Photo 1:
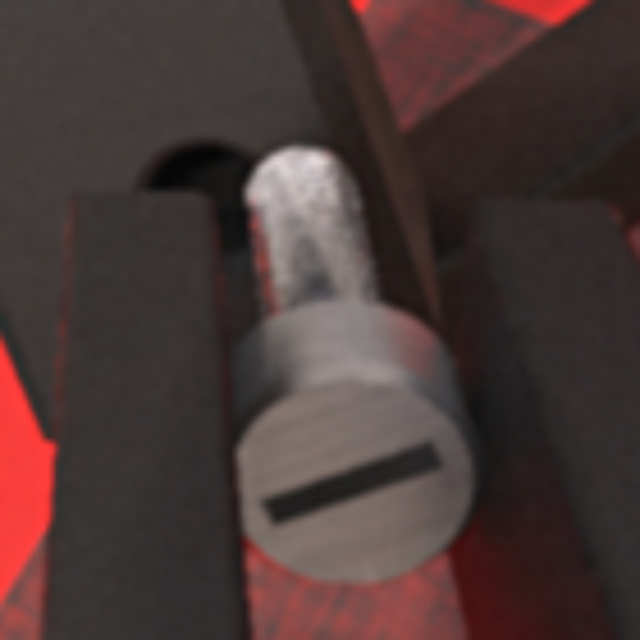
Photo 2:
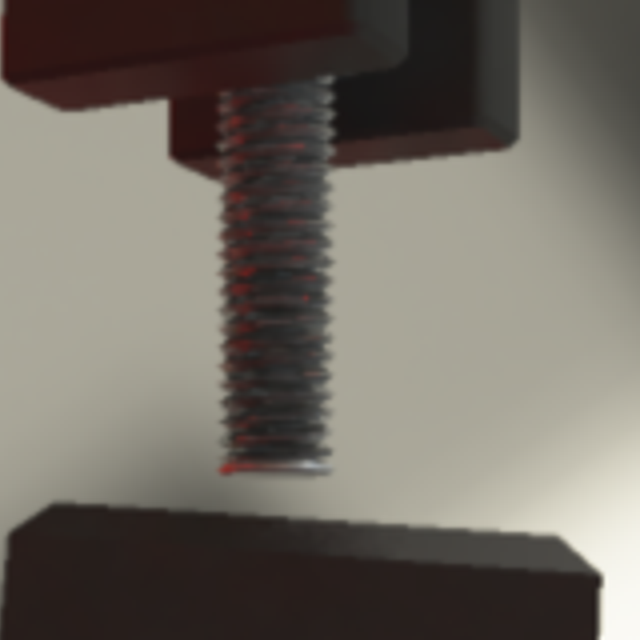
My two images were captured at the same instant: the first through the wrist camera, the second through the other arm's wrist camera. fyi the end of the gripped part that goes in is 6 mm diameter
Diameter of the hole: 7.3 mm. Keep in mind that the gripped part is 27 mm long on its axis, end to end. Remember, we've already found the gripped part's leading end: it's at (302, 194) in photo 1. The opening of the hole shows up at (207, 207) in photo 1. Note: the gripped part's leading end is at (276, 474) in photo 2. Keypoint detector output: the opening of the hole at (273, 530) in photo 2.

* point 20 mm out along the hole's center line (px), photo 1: (185, 386)
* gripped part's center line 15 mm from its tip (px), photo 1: (326, 335)
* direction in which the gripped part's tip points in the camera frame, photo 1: [0.05, -0.34, 0.94]
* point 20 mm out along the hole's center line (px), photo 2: (297, 169)
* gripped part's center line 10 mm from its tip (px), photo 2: (275, 279)
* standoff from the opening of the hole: 2.3 mm
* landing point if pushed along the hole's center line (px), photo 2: (273, 520)
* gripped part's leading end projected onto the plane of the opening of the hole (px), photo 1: (302, 177)
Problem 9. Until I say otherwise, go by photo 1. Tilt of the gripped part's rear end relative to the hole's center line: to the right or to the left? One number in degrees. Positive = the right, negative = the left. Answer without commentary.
5
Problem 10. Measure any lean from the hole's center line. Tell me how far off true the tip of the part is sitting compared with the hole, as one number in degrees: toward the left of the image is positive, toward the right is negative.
5°
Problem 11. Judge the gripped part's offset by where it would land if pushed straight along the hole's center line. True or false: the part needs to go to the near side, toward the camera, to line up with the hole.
False
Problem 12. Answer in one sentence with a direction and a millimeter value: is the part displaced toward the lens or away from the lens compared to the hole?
It is displaced 2.4 mm toward the lens.
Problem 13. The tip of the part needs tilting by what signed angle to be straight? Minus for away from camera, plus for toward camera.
-2°
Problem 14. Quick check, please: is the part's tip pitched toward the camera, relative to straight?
Yes
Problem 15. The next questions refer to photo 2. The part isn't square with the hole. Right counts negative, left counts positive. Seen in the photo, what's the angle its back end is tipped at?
4°
